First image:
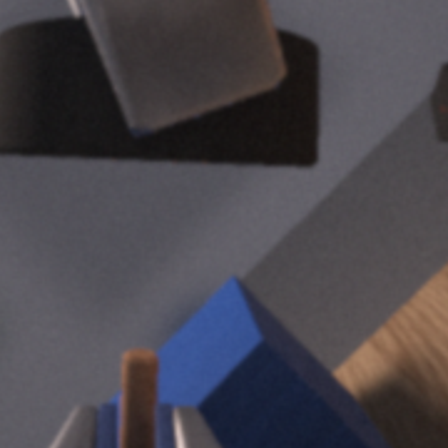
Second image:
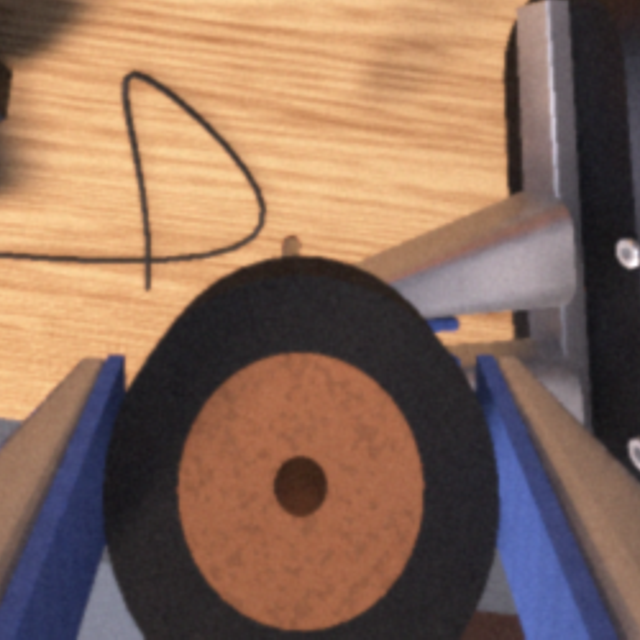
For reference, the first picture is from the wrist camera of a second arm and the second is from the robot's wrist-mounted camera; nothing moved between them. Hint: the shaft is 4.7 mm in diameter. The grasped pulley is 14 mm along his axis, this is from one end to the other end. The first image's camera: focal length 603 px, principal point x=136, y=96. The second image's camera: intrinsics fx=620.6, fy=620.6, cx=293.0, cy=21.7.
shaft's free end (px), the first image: x=141, y=353
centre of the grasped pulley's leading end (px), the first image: x=152, y=161
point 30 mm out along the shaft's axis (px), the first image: x=149, y=120
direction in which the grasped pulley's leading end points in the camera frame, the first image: [-0.04, 0.99, -0.11]
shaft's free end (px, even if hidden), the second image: x=281, y=363
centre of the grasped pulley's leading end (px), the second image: x=300, y=426
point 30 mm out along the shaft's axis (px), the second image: x=274, y=450
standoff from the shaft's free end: 25 mm
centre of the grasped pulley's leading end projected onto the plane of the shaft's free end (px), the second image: x=300, y=360
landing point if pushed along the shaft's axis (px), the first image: x=145, y=360
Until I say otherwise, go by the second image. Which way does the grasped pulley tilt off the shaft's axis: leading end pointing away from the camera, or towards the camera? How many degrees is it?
0.1° away
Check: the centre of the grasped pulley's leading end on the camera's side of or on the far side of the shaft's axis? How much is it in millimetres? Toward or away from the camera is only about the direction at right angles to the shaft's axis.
1 mm to the camera's side
